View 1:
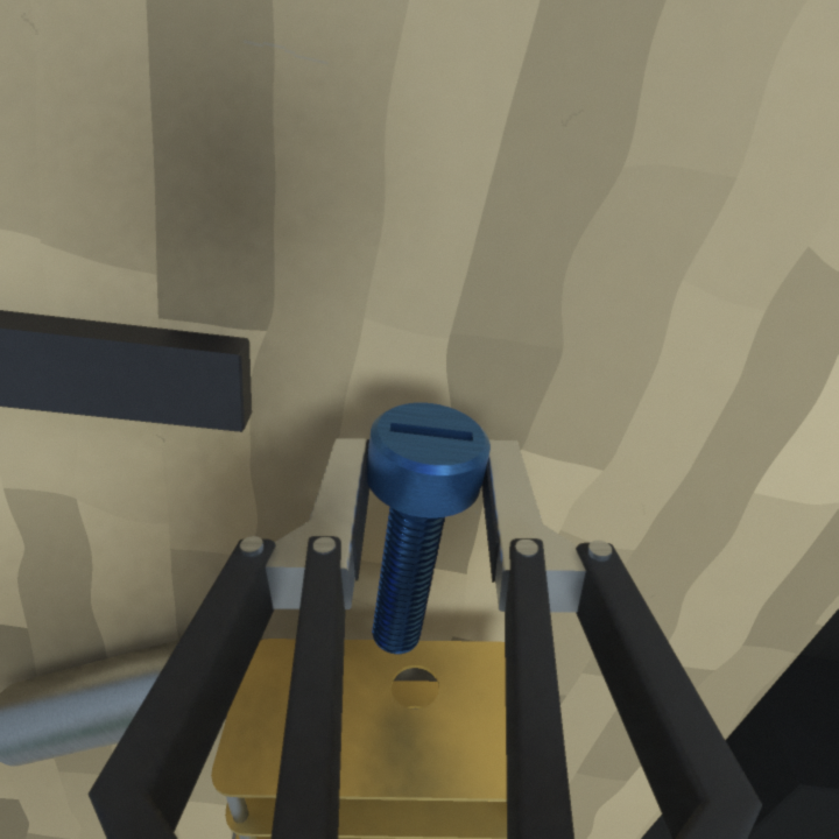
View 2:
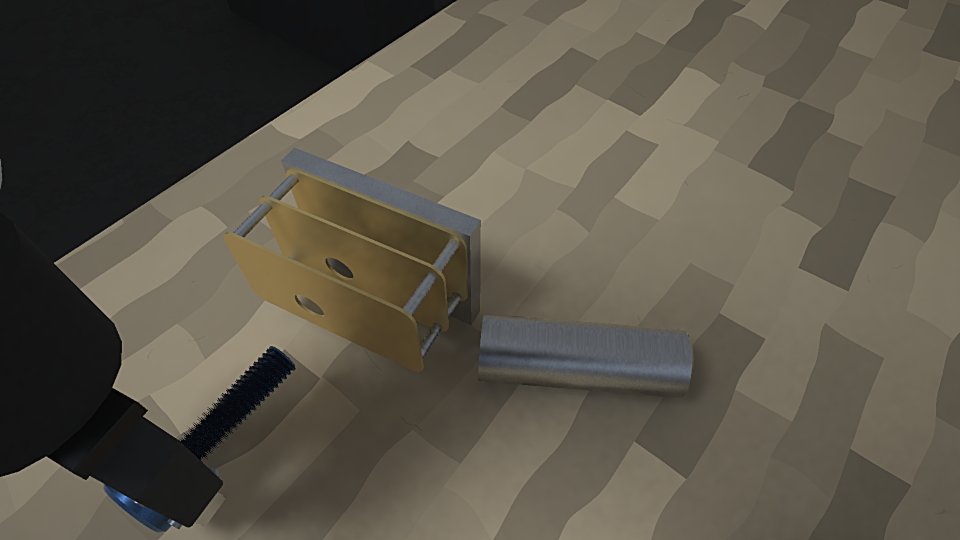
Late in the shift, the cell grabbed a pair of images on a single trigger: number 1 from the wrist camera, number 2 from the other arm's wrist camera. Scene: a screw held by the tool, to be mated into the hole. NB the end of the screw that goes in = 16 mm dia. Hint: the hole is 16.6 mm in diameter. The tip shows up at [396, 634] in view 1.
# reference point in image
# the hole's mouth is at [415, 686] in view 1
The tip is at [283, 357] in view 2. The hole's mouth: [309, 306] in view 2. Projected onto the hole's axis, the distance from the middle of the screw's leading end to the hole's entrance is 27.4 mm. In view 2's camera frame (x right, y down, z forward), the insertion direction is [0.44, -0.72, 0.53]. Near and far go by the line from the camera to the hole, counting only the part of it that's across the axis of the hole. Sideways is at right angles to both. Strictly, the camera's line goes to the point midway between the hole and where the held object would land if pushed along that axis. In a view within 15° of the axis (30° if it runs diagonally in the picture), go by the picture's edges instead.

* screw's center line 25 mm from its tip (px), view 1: [405, 580]
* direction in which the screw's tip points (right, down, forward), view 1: [-0.13, 0.83, 0.55]
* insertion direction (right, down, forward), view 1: [0.00, 0.84, 0.55]
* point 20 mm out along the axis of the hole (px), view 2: [282, 338]
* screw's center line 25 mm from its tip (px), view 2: [240, 400]
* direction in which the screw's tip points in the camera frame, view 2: [0.55, -0.67, 0.50]
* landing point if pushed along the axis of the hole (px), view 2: [319, 311]
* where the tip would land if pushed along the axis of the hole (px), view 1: [397, 685]
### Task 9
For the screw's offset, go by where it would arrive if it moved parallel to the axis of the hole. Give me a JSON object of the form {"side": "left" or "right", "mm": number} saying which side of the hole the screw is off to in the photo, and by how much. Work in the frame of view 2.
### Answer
{"side": "right", "mm": 5.3}
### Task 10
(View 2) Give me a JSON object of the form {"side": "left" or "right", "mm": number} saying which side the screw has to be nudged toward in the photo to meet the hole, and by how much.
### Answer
{"side": "left", "mm": 5.3}
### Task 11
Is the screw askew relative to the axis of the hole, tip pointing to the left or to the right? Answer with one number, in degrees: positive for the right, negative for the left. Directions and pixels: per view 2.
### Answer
7
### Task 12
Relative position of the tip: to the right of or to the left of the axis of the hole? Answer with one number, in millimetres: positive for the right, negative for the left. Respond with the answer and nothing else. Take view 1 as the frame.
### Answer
-6.0
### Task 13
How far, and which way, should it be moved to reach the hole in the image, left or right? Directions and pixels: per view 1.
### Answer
6.0 mm right
